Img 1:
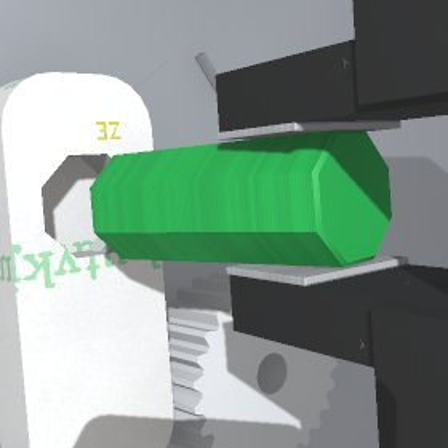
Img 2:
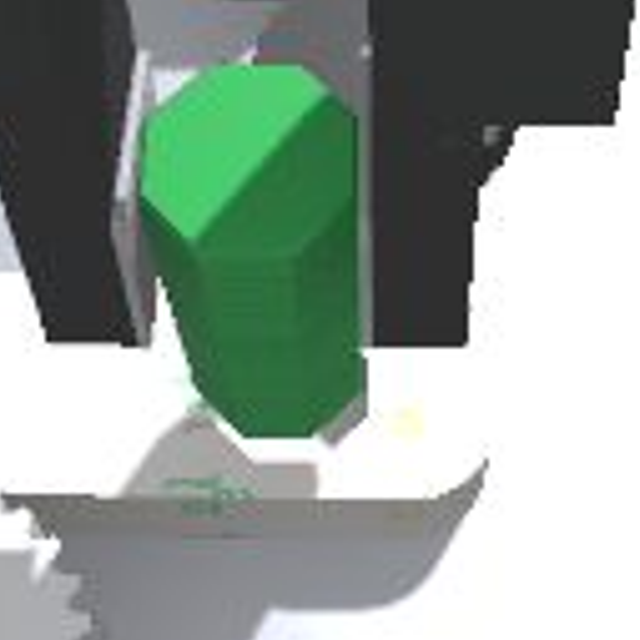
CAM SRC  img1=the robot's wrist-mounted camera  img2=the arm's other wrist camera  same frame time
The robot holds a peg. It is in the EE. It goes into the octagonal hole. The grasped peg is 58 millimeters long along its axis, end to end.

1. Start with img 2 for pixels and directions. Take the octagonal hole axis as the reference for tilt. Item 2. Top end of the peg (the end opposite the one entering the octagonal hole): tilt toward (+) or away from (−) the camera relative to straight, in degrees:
7°

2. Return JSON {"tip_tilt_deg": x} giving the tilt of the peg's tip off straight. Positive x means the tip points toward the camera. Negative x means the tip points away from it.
{"tip_tilt_deg": -7}

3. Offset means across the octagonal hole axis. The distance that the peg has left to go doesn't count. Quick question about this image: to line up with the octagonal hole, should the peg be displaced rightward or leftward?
It should be displaced rightward.

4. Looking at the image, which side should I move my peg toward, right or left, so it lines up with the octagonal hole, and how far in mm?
Right, 0.8 mm

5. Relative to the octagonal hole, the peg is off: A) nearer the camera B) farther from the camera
A

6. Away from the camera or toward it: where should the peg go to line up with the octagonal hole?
Away from it

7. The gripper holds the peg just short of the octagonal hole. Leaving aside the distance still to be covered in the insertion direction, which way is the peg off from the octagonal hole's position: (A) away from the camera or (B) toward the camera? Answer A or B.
B
